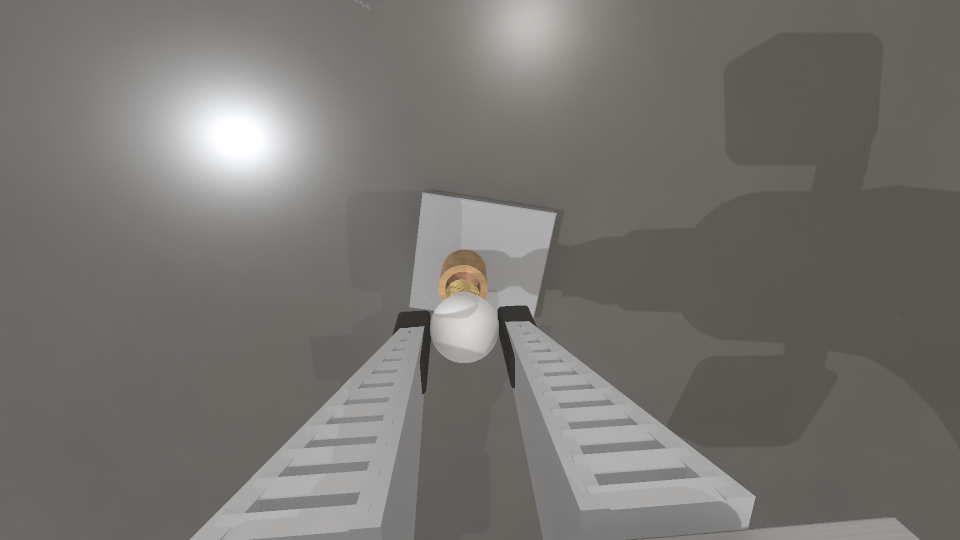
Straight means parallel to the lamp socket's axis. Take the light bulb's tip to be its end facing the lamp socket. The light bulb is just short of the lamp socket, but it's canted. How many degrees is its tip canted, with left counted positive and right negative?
+2.8°
